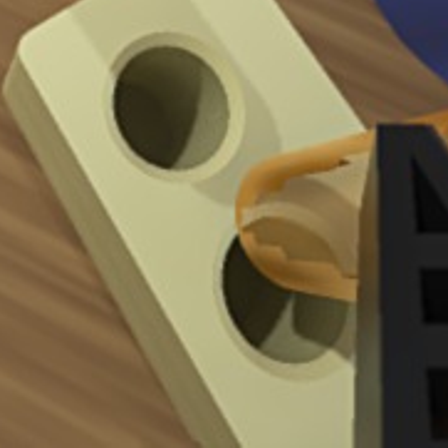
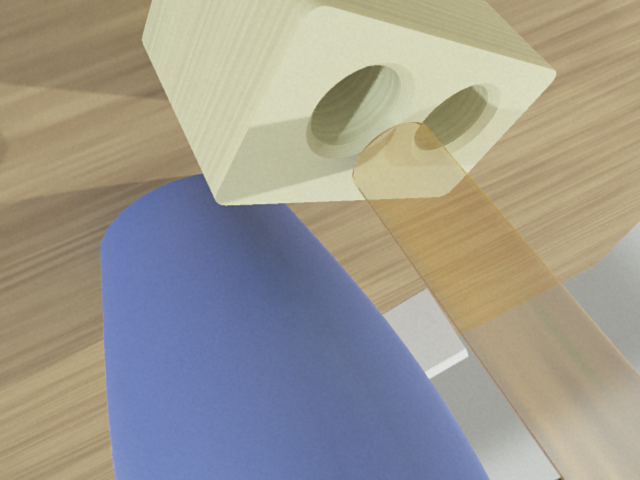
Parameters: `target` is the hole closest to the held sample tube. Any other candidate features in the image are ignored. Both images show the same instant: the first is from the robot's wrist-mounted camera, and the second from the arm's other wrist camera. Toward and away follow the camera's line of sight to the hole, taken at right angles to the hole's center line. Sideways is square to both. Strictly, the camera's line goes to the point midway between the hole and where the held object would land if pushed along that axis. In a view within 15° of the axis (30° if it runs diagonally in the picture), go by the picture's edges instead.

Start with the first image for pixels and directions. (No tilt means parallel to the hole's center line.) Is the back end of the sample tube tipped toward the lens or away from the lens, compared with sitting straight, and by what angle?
Toward the lens, 2°
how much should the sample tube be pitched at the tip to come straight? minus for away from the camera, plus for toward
+2°
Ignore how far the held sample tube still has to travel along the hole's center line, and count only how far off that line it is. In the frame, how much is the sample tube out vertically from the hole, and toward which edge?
10 mm, toward the top edge
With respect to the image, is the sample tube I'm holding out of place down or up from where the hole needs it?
up
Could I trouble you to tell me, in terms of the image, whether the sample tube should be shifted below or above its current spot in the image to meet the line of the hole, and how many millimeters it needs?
Below, 10 mm
